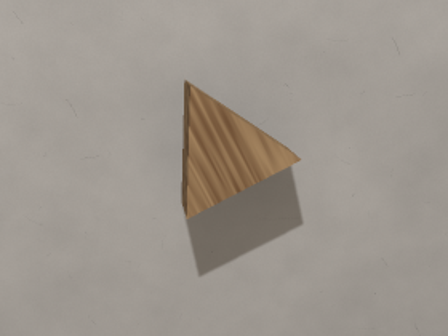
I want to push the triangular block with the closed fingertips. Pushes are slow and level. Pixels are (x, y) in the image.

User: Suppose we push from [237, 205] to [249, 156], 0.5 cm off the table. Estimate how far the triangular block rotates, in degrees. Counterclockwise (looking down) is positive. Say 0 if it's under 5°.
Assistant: 16
